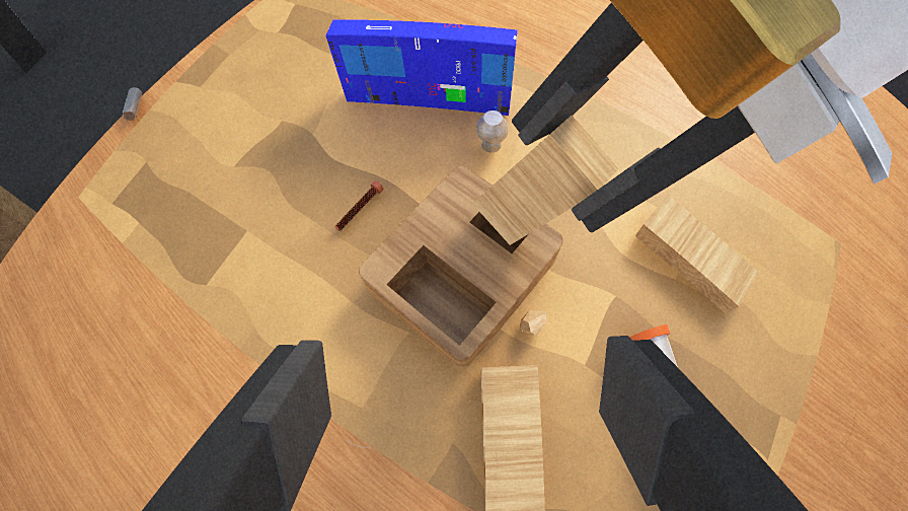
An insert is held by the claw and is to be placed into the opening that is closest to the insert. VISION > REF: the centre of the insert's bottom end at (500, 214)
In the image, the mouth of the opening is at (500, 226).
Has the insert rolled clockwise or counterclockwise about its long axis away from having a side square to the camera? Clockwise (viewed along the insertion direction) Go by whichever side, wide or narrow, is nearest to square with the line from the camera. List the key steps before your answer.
Across its tip, its midline runs from (482, 194) to (519, 235)
Square to the camera, that would run from (484, 192) to (517, 237)
So it's rolled about 6° counterclockwise
Final answer: counterclockwise
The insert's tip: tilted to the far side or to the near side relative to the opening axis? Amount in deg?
3° to the far side
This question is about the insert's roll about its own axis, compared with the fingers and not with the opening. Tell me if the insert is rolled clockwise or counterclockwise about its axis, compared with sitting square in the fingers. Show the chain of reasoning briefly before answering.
Across its tip, its midline runs from (482, 194) to (519, 235)
Square in the fingers, that would run from (485, 191) to (516, 238)
So it's rolled about 10° counterclockwise
Final answer: counterclockwise
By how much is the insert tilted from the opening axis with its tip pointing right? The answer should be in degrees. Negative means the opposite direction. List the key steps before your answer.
Tip at (500, 214)
50 mm back along its center line: (543, 183)
If it were straight, that would be at (506, 169)
The difference has a component of 38.5 px right
At about 1.97 px/mm, that's 38.5 / 1.97 = 19.5 mm
Its top leans asin(19.5 / 50) = 23° that way, so its tip points left
Final answer: -23
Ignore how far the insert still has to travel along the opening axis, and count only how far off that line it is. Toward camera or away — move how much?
2.1 mm toward the camera.
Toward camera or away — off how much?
2.1 mm away from the camera.
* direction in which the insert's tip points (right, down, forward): [-0.35, 0.25, 0.90]
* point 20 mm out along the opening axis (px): (502, 211)
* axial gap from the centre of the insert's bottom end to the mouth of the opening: 12.0 mm
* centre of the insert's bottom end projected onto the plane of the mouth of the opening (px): (499, 223)
